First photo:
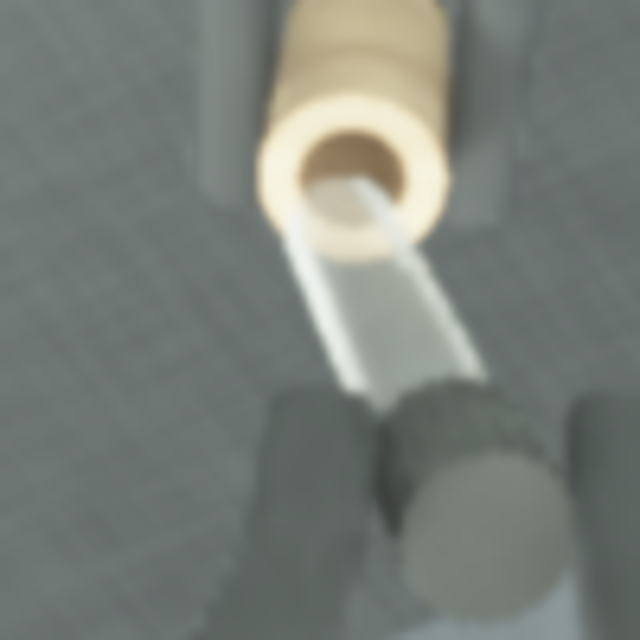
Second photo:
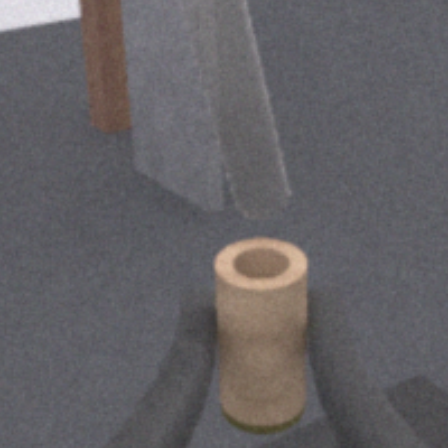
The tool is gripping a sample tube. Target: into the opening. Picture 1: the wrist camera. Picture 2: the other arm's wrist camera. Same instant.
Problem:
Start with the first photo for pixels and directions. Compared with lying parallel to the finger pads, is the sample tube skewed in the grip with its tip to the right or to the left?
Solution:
left

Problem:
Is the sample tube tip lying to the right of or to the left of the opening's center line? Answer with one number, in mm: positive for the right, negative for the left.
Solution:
-0.6

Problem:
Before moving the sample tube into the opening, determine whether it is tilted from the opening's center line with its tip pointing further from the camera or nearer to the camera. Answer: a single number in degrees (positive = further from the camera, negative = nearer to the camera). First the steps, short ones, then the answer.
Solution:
Tip at [340, 226]
50 mm back along its center line: [452, 461]
If it were straight, that would be at [299, 586]
The difference has a component of 125.7 px nearer to the camera
At about 13.28 px/mm, that's 125.7 / 13.28 = 9.5 mm
Its back end leans asin(9.5 / 50) = 11° that way, so its tip points further from the camera
=> 11

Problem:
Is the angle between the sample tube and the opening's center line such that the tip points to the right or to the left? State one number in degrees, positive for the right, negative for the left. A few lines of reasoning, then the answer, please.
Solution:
Tip at [340, 226]
50 mm back along its center line: [452, 461]
If it were straight, that would be at [299, 586]
The difference has a component of 137.7 px to the right
At about 15.63 px/mm, that's 137.7 / 15.63 = 8.8 mm
Its back end leans asin(8.8 / 50) = 10° that way, so its tip points to the left
=> -10

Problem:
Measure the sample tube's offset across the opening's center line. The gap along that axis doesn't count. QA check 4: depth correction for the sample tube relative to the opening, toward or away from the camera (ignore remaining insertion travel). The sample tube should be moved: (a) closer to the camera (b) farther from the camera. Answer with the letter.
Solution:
b

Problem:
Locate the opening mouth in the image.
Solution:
[352, 179]

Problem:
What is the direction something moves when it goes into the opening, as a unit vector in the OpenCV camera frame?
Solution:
[0.01, -0.39, 0.92]

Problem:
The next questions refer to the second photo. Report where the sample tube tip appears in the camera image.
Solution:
[263, 202]

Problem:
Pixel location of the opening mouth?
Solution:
[261, 263]

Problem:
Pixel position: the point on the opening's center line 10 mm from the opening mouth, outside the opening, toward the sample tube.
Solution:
[260, 211]

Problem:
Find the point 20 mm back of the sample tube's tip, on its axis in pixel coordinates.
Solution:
[237, 101]

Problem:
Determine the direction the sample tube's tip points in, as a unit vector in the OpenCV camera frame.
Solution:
[0.21, 0.78, 0.60]

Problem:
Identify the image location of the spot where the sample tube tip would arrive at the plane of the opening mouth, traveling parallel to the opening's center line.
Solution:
[264, 270]

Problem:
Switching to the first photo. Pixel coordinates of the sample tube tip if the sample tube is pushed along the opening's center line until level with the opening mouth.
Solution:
[348, 156]
